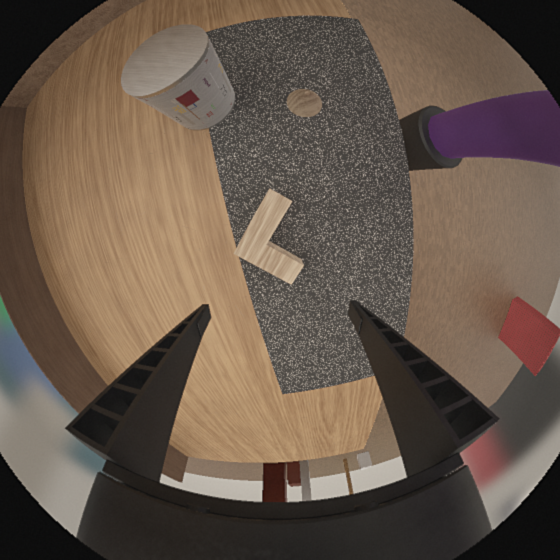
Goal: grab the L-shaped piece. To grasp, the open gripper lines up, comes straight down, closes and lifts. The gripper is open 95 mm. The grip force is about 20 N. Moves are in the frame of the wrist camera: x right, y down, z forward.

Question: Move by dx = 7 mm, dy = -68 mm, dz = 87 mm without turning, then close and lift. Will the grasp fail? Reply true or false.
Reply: true

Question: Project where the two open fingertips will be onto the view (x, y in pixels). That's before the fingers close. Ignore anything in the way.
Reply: [243, 238] and [328, 236]

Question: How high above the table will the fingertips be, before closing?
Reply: 11 mm

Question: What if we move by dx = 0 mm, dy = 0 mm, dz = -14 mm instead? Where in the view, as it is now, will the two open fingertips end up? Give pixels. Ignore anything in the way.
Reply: [203, 314] and [355, 310]

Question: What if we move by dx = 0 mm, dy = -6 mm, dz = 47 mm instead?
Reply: [227, 296] and [331, 294]
